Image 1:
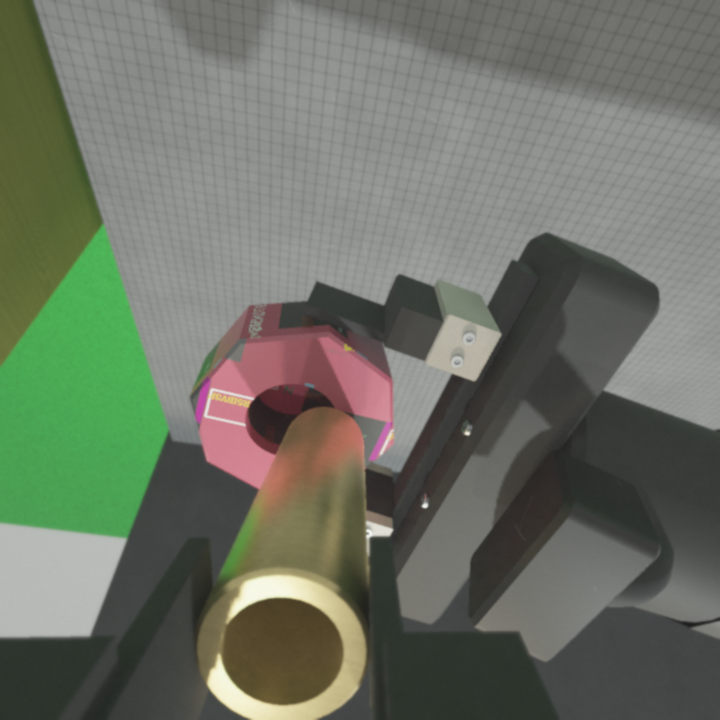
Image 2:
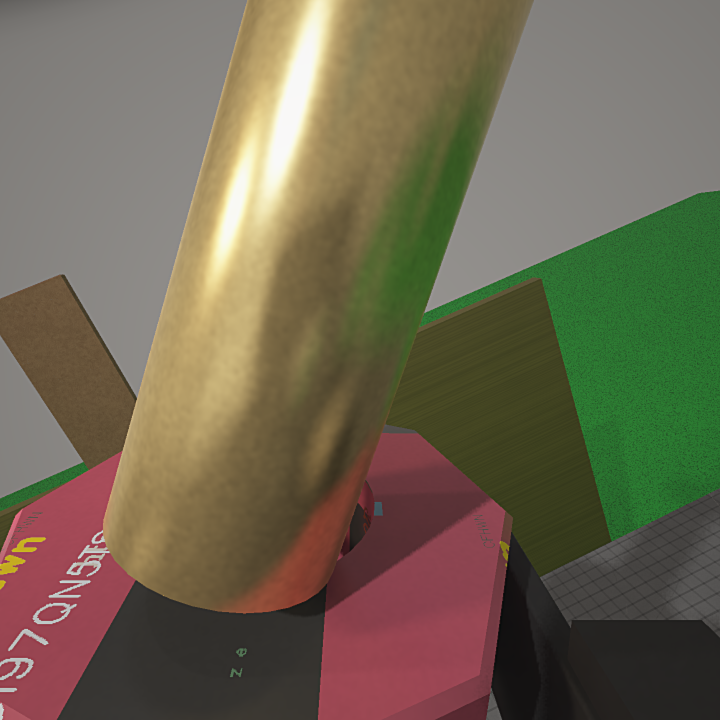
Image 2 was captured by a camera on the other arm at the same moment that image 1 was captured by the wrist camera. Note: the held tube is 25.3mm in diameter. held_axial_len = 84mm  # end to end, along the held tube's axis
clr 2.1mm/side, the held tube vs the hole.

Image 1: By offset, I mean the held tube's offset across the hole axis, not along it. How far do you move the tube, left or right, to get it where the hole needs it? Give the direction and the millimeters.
10.4 mm left
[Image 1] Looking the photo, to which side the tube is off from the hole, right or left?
Right
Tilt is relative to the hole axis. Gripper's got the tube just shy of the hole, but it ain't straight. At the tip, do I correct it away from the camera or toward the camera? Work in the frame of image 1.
Toward
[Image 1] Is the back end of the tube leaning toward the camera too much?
Yes
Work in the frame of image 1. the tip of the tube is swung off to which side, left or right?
right
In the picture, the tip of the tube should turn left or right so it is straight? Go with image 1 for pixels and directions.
left
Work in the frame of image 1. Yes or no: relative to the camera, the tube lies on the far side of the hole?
Yes
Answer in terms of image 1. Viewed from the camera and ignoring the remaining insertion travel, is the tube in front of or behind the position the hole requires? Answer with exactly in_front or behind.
behind
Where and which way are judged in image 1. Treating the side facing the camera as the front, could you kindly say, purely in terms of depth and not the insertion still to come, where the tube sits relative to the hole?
Behind it
